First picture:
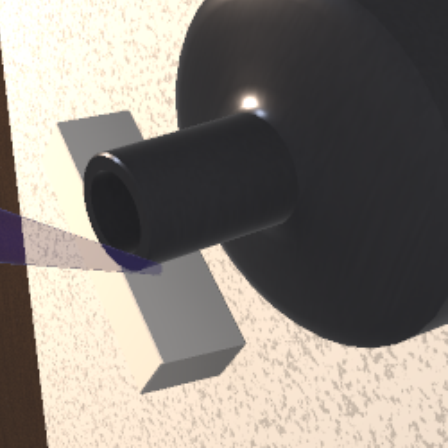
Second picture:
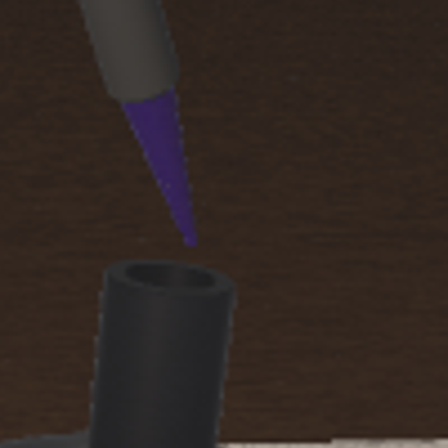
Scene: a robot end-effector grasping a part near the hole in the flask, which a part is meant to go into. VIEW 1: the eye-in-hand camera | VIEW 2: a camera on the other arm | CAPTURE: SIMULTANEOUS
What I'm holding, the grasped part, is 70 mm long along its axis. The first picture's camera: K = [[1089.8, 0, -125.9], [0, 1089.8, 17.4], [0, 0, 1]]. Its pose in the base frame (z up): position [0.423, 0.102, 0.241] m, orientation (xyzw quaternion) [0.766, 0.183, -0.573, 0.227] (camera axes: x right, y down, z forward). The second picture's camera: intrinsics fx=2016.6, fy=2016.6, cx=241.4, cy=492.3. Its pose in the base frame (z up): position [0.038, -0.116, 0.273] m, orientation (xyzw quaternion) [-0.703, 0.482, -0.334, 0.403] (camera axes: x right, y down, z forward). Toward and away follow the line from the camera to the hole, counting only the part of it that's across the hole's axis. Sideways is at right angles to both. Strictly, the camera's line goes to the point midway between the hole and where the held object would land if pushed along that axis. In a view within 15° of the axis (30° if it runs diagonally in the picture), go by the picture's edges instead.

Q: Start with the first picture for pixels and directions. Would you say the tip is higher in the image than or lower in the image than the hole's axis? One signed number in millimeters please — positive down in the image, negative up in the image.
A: 10.5

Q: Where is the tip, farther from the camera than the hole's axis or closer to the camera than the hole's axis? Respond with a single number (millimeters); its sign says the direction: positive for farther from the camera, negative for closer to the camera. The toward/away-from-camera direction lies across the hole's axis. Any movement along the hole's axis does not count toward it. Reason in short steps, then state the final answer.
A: The first picture: tip at (159, 269), hole at (114, 212)
The second picture: tip at (192, 244), hole at (170, 276)
Let g be the gap along the axis, d the offset away from the first picture's camera, and s the offset downward in the first picture
s ≈ 10.5 mm
In the first picture it looks -3.6 mm out along the axis: 0.88 g + 0.48 d - 0.02 s = -3.6
In the second picture it looks 5.4 mm out along the axis: 0.97 g - 0.21 d + 0.14 s = 5.4
Solving: g = 1.8 mm, d = -10.4 mm
Final answer: -10.4

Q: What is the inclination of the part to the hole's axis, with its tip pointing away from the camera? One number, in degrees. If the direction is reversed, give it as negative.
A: -5
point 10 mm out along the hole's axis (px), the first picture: (62, 228)
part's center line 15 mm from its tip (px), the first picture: (67, 250)
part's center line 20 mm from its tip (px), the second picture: (159, 134)
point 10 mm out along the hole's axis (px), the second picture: (177, 211)
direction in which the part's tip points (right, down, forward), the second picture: [0.23, 0.75, 0.62]
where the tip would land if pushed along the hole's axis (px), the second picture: (191, 255)
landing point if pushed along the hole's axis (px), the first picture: (169, 266)

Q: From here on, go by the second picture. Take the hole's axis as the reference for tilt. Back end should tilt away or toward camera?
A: away

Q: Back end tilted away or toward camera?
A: toward

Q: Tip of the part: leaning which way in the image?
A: Right

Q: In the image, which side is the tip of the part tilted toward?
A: Right
